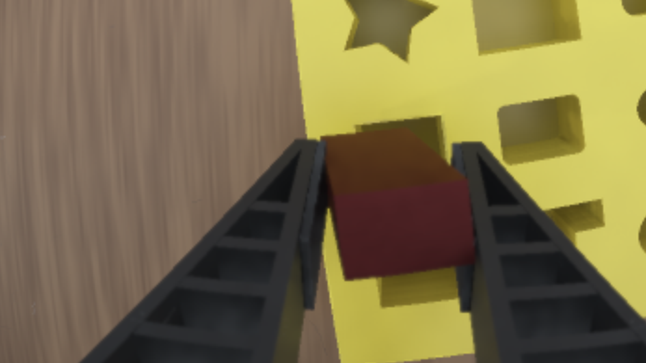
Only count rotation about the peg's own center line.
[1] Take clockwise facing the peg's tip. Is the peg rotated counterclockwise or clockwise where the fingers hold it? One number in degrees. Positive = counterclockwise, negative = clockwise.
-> -6
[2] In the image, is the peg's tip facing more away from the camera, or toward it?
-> Away
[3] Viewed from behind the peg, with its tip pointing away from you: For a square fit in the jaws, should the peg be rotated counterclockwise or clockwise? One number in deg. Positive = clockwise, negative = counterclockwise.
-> 6
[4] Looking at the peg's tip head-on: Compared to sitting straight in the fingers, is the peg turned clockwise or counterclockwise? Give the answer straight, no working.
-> Clockwise
